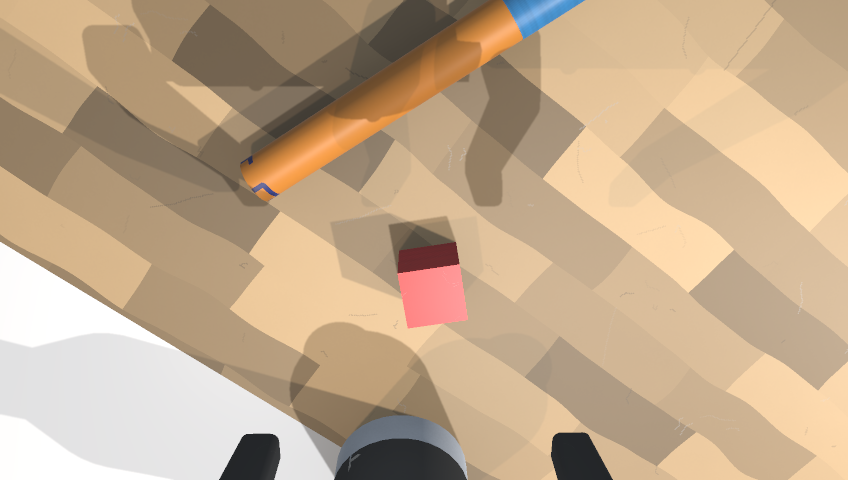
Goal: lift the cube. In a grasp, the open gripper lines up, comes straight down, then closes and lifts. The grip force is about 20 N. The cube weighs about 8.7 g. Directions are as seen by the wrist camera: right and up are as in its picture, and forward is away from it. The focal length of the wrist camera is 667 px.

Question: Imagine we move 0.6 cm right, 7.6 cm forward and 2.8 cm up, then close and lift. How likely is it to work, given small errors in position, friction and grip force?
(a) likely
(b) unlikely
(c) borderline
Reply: c

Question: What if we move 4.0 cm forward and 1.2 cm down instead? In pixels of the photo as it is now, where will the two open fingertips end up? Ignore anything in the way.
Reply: [306, 448] and [527, 447]
